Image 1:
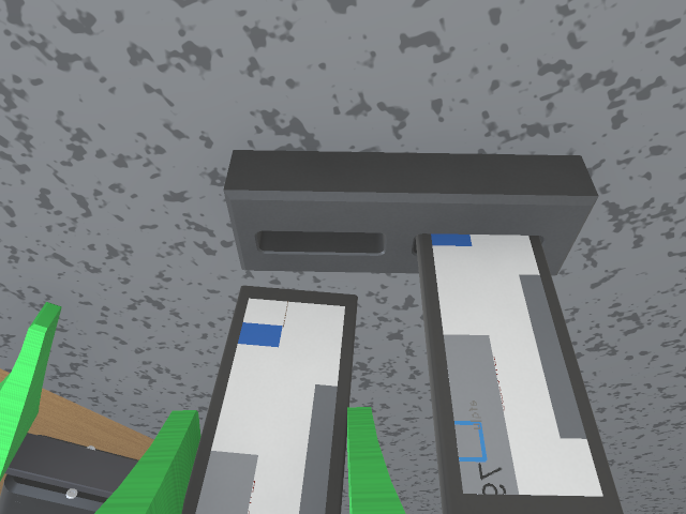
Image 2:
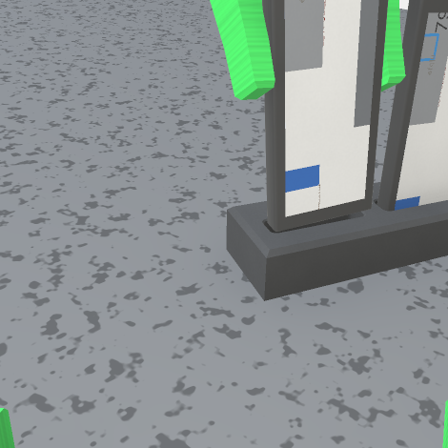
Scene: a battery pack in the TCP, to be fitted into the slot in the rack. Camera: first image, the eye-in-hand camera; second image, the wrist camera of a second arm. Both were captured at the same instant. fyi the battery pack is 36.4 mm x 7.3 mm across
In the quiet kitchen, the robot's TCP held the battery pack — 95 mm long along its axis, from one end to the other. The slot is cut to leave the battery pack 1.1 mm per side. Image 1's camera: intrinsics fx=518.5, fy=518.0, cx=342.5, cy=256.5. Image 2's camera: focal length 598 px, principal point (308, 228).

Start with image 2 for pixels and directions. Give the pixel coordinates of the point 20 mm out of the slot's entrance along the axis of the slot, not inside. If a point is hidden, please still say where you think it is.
(320, 167)
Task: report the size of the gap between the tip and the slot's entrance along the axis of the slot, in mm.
9.6 mm
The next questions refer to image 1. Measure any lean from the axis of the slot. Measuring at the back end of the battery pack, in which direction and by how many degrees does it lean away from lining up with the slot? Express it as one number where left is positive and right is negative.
+4°
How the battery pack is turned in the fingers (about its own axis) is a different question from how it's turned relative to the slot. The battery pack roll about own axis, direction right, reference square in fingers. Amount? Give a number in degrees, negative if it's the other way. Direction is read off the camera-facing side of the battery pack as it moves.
2
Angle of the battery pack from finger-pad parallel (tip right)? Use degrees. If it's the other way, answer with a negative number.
6
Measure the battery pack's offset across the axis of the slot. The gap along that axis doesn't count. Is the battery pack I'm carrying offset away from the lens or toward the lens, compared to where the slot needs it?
It's offset away from the lens.
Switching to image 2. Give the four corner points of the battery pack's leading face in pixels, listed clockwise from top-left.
(266, 222), (361, 200), (372, 209), (275, 232)
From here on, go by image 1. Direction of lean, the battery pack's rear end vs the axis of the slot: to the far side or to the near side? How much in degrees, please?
Near side, 1 degree
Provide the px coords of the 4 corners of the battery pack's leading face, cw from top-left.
(240, 284), (358, 294), (357, 307), (243, 298)
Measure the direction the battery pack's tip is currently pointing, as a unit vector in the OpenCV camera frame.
[0.08, -0.75, 0.65]
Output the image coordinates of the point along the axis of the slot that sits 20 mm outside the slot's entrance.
(317, 297)
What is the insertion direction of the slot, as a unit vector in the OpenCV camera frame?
[0.02, -0.77, 0.64]
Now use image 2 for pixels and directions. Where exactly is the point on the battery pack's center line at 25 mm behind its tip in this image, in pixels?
(322, 146)
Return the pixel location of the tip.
(320, 215)
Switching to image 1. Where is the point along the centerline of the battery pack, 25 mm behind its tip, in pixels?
(287, 367)
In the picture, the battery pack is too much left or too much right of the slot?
Too much left
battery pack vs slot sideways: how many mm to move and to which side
5.4 mm, right
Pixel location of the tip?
(299, 296)
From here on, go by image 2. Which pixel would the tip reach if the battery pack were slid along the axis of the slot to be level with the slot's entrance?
(318, 240)
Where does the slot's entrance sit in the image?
(315, 217)
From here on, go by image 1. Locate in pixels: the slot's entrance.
(321, 243)
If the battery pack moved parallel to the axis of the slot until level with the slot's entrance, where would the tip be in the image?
(301, 272)
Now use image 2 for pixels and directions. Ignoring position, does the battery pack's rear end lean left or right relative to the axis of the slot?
Left
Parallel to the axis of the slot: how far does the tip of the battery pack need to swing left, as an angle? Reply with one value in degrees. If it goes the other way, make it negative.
4
